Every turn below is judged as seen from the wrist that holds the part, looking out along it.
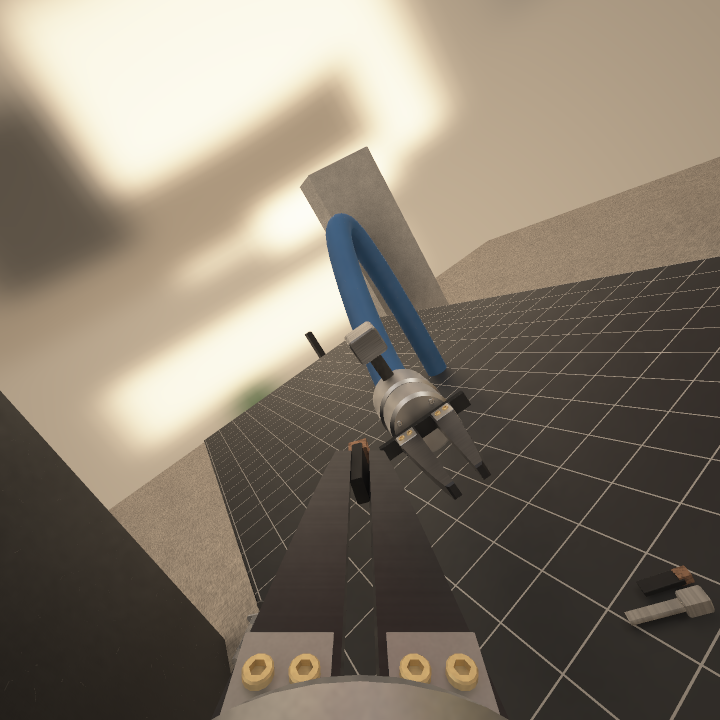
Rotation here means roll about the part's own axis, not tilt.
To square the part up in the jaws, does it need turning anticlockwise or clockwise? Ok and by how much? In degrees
17 degrees clockwise
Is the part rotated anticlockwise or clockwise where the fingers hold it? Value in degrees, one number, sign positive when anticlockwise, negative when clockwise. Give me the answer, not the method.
17
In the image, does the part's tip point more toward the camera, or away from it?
away
